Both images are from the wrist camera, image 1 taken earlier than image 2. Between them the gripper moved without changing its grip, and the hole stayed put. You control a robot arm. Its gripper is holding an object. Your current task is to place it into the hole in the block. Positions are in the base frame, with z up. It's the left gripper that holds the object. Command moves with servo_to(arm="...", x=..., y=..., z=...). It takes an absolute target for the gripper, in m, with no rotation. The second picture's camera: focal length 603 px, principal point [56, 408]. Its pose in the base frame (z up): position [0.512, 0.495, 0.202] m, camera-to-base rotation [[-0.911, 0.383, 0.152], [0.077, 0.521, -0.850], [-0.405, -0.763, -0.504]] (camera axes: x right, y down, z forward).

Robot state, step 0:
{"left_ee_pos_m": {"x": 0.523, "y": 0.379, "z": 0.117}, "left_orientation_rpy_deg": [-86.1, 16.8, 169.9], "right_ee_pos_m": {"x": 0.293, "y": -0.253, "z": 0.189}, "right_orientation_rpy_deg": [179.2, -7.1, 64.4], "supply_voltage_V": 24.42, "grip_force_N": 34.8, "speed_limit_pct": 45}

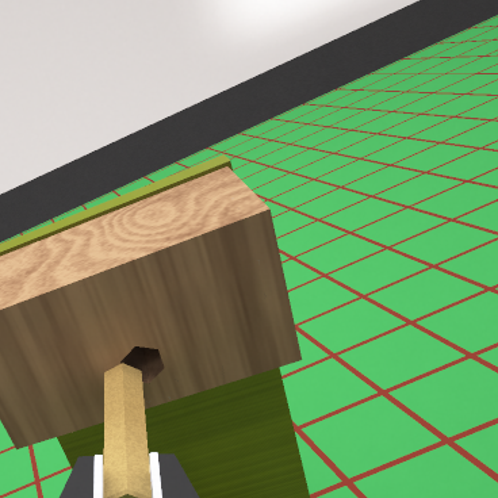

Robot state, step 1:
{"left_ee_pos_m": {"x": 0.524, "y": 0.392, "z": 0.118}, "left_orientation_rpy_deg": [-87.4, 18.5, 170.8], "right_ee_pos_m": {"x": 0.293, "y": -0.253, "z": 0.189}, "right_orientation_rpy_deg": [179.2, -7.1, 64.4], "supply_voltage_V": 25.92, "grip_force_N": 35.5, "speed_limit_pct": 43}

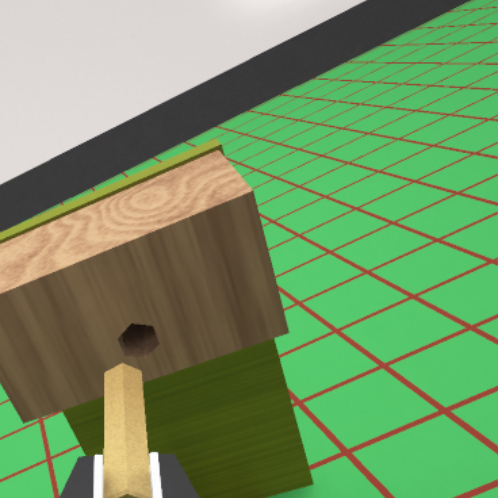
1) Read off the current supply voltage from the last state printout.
25.92 V

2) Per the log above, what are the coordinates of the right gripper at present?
{"x": 0.293, "y": -0.253, "z": 0.189}

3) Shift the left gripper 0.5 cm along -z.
servo_to(arm="left", x=0.524, y=0.392, z=0.113)
